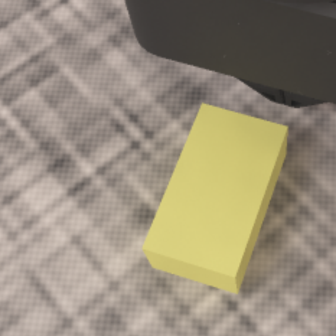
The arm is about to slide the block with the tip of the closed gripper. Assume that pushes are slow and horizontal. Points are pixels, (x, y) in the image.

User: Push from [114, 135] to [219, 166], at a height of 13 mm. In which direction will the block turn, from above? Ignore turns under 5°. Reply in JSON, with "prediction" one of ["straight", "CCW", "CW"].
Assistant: {"prediction": "CW"}
